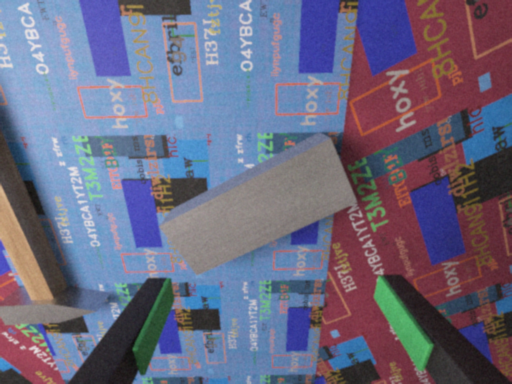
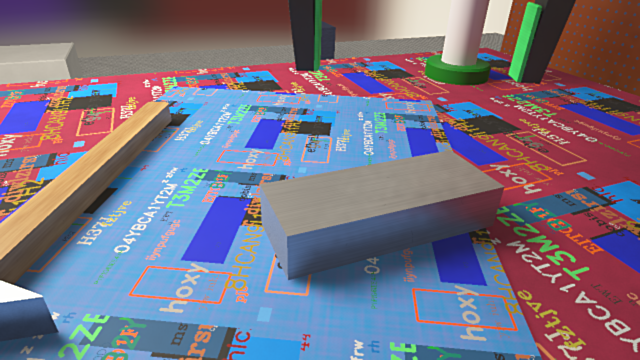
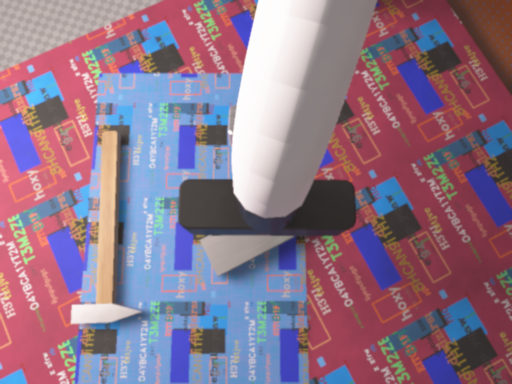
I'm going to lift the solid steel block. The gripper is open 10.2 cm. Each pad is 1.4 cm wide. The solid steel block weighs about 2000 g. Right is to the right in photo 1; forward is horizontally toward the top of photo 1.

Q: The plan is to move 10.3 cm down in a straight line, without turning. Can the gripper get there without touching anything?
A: No
